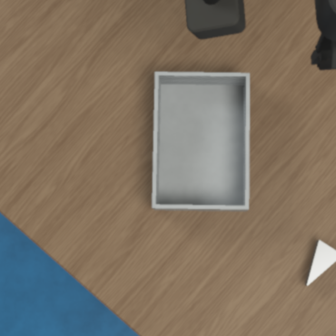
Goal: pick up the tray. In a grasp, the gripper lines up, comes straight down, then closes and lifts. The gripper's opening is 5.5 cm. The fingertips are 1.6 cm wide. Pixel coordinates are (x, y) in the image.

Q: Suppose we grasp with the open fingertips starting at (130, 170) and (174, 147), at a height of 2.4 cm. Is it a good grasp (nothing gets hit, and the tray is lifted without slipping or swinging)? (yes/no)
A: yes
